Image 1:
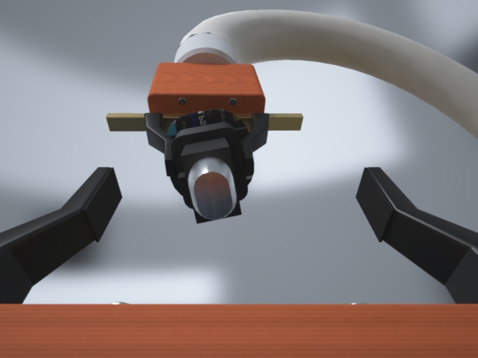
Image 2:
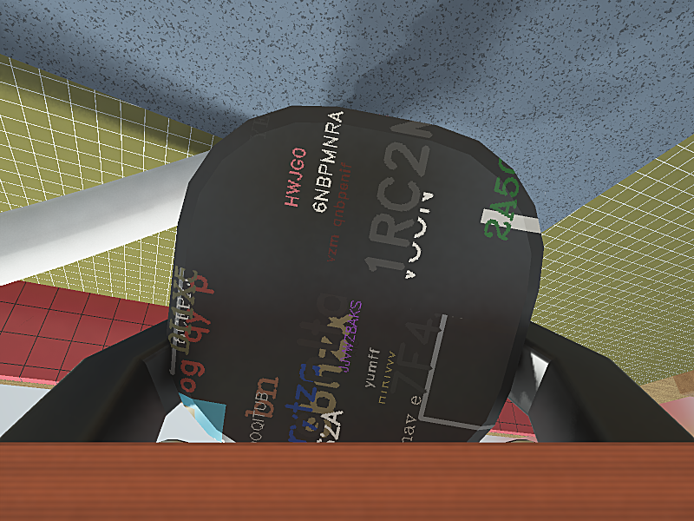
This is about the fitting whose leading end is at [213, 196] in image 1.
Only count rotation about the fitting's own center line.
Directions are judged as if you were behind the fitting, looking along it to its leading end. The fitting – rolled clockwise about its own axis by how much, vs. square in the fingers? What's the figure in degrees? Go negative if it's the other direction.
10

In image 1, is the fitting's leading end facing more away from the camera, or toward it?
toward

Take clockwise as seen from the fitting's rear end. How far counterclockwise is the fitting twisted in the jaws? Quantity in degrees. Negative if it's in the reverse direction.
-10

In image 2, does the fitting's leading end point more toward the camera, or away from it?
away

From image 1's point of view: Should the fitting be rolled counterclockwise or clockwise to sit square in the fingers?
clockwise
